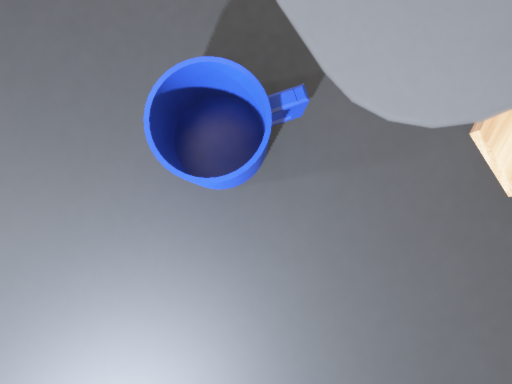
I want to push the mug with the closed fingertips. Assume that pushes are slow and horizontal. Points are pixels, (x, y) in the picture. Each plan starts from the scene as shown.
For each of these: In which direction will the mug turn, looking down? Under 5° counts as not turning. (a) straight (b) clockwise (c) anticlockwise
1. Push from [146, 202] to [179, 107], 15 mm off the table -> b
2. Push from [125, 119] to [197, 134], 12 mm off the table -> a
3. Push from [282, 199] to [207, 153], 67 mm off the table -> b
